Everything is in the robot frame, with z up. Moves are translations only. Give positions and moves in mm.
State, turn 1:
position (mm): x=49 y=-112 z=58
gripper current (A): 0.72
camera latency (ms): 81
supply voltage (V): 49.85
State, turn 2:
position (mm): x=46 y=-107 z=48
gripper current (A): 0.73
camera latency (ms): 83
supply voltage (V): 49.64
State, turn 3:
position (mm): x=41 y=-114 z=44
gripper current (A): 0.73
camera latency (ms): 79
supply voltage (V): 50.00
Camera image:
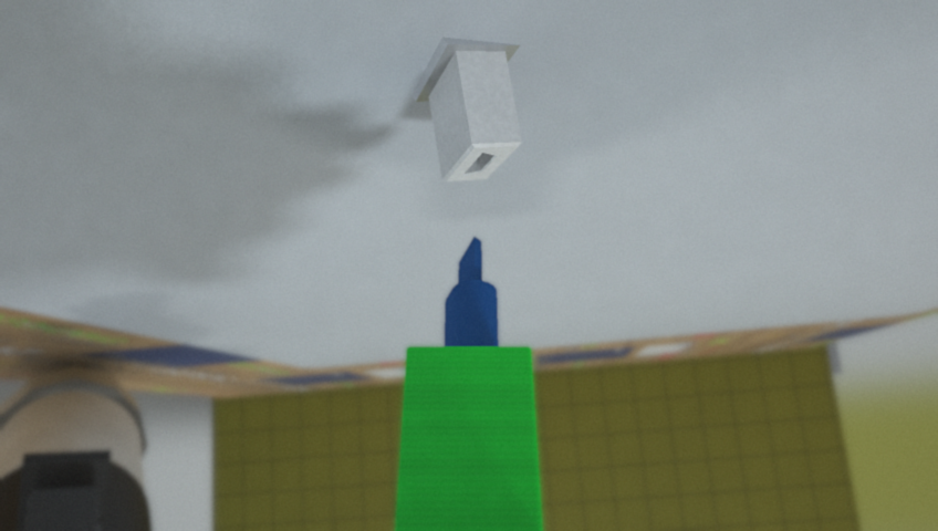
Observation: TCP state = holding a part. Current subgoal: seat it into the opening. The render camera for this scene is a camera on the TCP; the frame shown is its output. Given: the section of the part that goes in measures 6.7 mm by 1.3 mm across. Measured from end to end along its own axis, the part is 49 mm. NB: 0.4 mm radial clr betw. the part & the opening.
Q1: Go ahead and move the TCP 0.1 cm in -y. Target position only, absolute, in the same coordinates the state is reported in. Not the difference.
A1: x=41 y=-115 z=44
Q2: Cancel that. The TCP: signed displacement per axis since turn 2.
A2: x=-5 y=-7 z=-4
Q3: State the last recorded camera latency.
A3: 79 ms
